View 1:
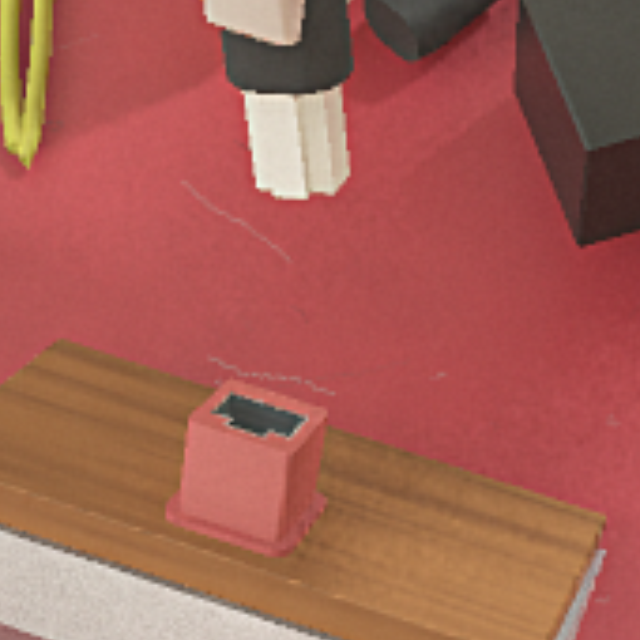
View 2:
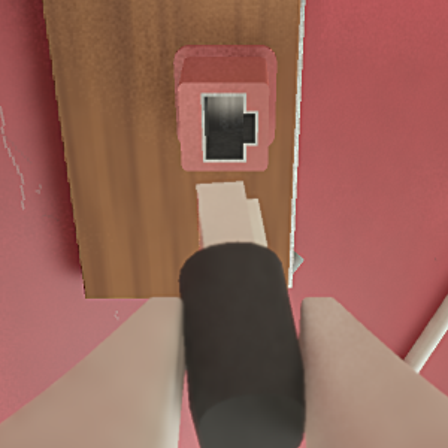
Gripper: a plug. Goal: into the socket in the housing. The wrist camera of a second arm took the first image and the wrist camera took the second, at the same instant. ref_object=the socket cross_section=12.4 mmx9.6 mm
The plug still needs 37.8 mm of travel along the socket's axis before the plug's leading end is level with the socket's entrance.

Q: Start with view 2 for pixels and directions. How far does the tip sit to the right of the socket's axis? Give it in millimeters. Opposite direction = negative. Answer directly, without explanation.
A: 0
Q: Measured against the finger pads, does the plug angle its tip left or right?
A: Left
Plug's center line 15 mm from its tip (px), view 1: (290, 76)
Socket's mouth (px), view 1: (259, 415)
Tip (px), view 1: (303, 182)
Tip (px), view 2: (220, 213)
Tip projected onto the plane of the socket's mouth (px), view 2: (224, 120)
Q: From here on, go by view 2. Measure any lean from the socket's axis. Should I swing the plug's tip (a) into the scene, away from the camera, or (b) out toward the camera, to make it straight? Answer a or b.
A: a
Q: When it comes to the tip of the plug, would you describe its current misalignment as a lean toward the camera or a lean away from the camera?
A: Toward
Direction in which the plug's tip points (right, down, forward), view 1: [0.05, 0.76, 0.65]
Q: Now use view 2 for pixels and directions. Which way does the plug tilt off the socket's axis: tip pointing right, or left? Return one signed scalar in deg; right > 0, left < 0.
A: -7.4
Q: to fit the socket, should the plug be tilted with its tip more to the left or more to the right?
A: right
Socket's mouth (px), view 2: (224, 128)
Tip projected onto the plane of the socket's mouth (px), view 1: (269, 418)
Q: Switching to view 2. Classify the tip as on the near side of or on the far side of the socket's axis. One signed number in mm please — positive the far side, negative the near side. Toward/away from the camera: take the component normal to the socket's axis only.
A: -2
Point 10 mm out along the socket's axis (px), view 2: (223, 149)
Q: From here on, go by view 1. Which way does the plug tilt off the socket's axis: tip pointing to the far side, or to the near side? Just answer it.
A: Far side
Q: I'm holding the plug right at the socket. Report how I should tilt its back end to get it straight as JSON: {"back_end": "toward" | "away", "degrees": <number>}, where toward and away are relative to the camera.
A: {"back_end": "away", "degrees": 2.4}
